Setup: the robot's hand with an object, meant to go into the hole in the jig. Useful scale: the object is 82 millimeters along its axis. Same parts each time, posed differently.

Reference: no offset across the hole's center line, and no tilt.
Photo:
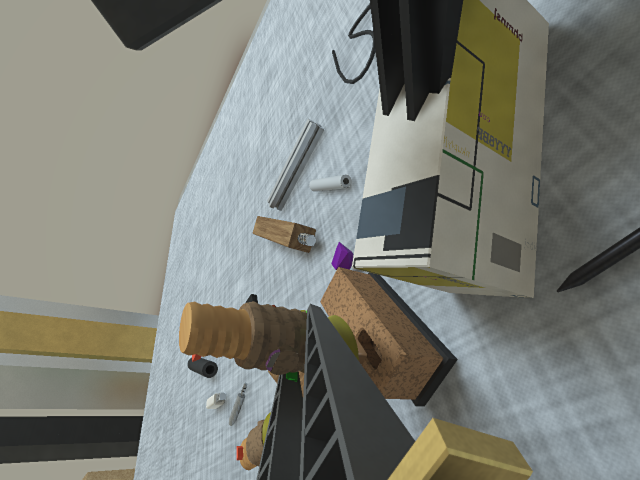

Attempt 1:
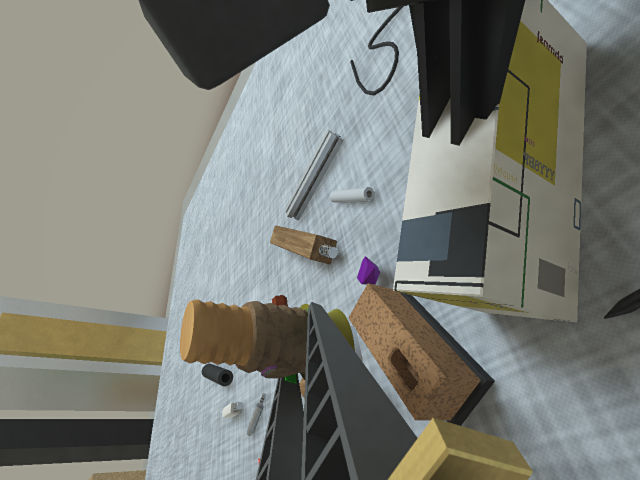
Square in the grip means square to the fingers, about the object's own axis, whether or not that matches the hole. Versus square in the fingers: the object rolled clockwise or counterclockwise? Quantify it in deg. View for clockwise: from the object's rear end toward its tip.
Clockwise, 27°

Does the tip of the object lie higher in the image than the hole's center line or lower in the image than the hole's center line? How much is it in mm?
Higher, 8 mm

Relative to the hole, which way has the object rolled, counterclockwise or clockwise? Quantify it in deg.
Clockwise, 27°

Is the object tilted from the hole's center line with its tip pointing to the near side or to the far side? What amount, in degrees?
Far side, 3°

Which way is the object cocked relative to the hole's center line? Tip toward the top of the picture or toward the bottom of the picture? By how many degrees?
Up, 1°

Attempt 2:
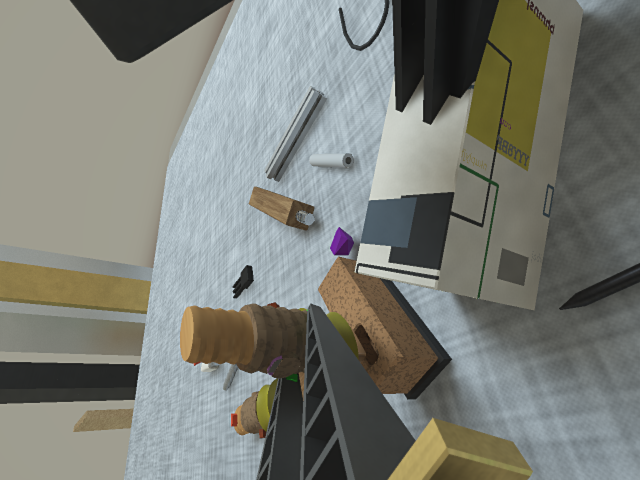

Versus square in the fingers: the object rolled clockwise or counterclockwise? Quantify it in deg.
Clockwise, 7°

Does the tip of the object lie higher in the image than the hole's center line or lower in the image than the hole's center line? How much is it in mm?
0 mm

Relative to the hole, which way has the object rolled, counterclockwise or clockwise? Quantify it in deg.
0°

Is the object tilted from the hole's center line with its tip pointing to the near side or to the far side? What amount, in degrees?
0°

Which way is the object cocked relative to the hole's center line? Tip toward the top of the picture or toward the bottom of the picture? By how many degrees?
0°
